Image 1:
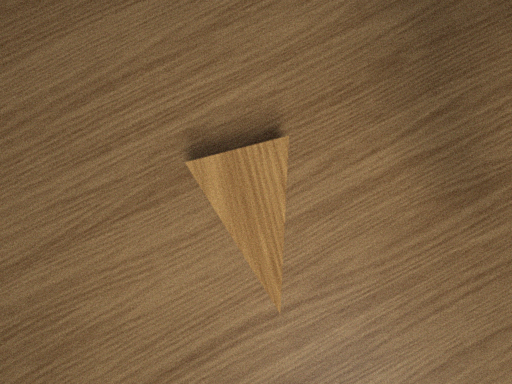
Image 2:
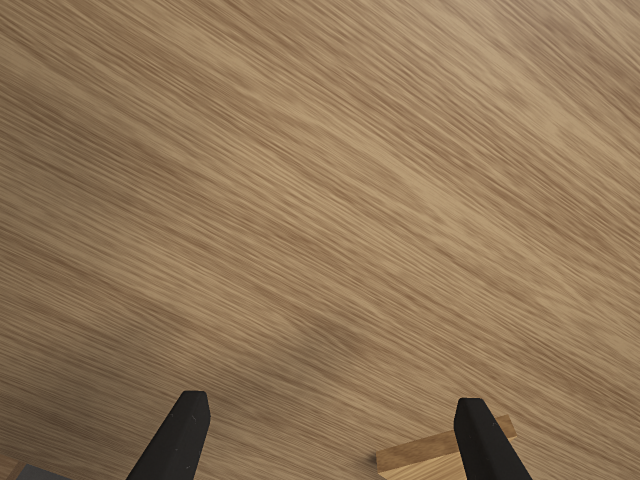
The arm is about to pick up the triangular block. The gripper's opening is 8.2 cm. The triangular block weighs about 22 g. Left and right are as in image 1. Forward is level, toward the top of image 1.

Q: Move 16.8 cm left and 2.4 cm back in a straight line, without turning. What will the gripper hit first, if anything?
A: Nothing
